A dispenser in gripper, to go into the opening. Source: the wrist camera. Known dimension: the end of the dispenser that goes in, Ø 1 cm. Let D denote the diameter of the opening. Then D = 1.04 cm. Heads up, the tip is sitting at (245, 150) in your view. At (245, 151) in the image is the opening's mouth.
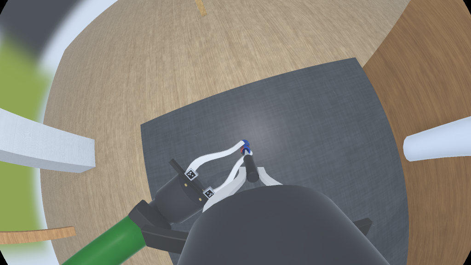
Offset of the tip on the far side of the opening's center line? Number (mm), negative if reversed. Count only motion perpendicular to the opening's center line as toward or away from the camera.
-2.0
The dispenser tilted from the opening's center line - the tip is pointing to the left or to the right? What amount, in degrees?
1° left
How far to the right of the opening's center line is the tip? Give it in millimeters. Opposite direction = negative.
0.5
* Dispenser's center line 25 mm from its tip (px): (247, 155)
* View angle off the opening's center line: 17°
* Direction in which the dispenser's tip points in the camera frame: [-0.02, -0.20, 0.98]
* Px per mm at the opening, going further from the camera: 0.6
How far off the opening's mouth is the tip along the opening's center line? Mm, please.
Can't tell exactly at this size: roughly 0 to 12 mm. A closer look would settle it.
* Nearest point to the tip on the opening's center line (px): (245, 151)
